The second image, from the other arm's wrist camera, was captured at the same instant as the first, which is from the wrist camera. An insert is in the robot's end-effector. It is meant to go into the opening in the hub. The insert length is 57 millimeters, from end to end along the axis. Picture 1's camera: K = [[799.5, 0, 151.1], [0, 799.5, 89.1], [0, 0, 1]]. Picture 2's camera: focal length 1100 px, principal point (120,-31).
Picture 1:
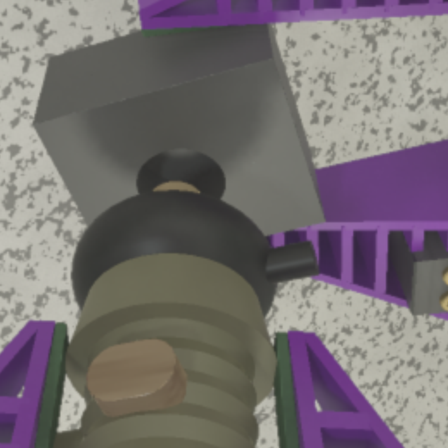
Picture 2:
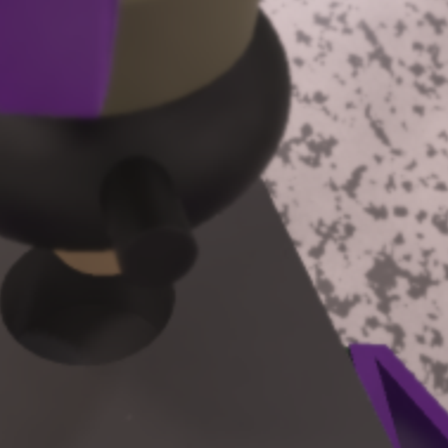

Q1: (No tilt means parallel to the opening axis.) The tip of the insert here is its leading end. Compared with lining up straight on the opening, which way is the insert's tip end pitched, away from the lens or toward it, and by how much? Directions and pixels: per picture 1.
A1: Toward the lens, 2°
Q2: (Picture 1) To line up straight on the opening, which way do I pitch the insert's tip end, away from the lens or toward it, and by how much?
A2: Away from the lens, 2°
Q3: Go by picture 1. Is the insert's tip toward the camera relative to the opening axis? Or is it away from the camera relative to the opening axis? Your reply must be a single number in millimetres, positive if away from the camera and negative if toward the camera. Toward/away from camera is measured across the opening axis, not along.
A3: -2
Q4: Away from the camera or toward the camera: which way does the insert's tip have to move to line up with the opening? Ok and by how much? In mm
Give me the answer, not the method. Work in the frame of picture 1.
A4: away, 2 mm
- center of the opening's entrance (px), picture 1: (181,184)
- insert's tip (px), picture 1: (176,201)
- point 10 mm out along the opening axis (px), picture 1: (181,220)
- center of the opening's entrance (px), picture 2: (87,294)
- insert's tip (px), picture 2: (106,237)
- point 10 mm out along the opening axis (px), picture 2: (84,219)
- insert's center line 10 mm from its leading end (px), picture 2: (100,155)
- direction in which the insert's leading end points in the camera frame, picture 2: [0.05, 0.87, 0.49]
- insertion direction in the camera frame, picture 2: [0.01, 0.86, 0.51]
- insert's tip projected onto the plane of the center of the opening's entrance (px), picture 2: (107,288)
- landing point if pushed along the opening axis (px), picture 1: (176,176)
